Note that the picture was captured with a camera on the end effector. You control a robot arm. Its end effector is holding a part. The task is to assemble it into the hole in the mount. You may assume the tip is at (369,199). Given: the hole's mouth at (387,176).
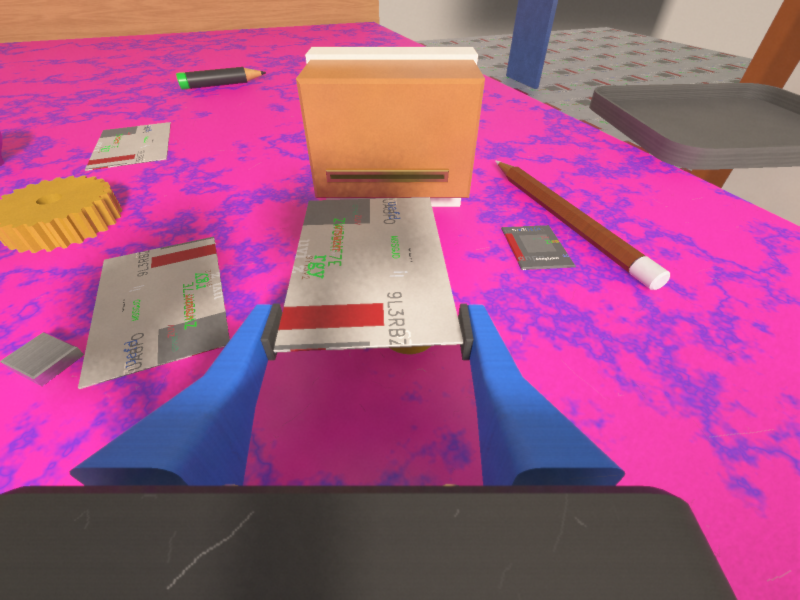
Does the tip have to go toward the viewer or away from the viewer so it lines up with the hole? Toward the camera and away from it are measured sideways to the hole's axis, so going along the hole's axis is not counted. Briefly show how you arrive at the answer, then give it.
Tip at (369,199), hole at (387,176)
Gap along the axis ≈ 21.1 mm
Pushed straight in, it lands at (372,178)
Its miss has a component of 3.2 px away from the viewer
Scale that way ≈ 1.94 px/mm
Offset = 3.2 / 1.94 = 1.6 mm
=> Toward
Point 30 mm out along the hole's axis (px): (385,208)
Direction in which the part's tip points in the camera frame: [-0.06, -0.68, 0.73]
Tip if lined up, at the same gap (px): (386,197)
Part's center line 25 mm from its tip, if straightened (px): (366,230)
